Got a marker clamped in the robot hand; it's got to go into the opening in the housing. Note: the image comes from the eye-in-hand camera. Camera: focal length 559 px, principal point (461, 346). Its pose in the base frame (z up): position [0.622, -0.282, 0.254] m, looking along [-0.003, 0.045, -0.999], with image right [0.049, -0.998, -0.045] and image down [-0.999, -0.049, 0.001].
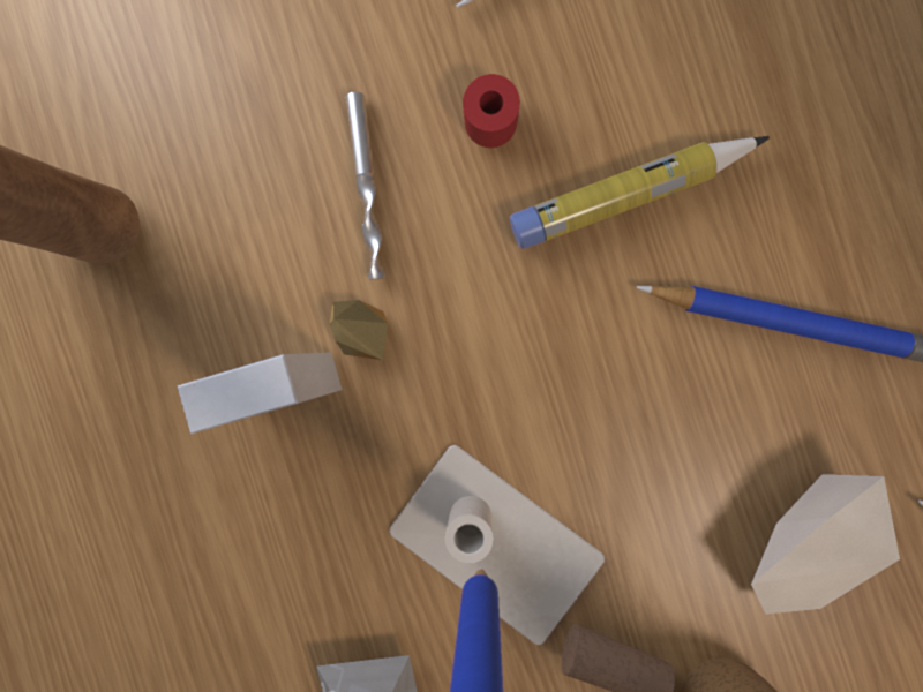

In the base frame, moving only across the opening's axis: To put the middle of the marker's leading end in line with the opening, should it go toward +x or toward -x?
+x
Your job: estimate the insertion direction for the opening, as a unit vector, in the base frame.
[0.00, 0.00, -1.00]
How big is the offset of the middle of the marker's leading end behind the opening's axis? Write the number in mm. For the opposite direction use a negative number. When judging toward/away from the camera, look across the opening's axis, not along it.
1.4
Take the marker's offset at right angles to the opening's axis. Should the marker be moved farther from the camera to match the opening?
No
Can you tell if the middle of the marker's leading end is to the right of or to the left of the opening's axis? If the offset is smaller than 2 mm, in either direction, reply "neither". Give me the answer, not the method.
Right
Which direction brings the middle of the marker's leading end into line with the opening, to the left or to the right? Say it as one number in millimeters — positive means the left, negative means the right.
5.2
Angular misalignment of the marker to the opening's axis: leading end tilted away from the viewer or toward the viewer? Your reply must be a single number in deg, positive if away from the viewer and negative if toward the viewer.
4
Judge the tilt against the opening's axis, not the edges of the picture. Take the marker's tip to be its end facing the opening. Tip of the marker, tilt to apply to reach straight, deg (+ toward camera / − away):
4°
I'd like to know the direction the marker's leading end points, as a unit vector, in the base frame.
[-0.07, -0.01, -1.00]
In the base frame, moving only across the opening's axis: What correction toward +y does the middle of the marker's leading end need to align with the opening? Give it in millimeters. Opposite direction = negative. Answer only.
5.2
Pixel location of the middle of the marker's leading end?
(481, 568)
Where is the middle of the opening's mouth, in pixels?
(468, 539)
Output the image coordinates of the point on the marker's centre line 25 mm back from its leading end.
(480, 595)
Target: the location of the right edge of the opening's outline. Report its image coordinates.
(483, 540)
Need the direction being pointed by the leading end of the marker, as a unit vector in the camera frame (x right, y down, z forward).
[0.05, 0.07, 1.00]
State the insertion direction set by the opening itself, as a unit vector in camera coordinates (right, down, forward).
[0.04, 0.00, 1.00]
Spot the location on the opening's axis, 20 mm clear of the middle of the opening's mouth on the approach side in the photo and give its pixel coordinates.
(467, 558)
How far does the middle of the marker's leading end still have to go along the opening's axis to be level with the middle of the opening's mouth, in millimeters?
25.2 mm
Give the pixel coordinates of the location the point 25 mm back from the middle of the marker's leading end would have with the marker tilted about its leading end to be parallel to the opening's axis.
(480, 600)
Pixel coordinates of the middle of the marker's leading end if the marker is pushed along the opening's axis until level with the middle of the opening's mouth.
(481, 543)
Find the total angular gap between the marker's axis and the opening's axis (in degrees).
4
